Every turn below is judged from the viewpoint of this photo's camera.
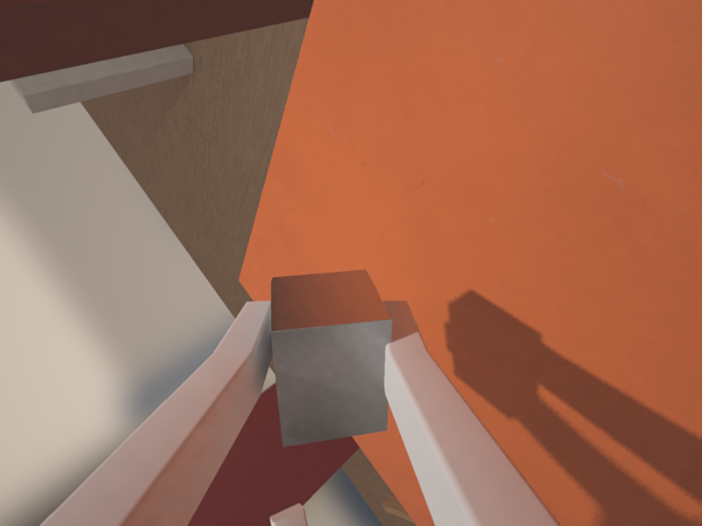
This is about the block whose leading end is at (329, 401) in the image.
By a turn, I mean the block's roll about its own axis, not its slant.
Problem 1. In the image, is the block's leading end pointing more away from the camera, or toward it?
Away
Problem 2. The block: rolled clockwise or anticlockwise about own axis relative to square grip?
Anticlockwise
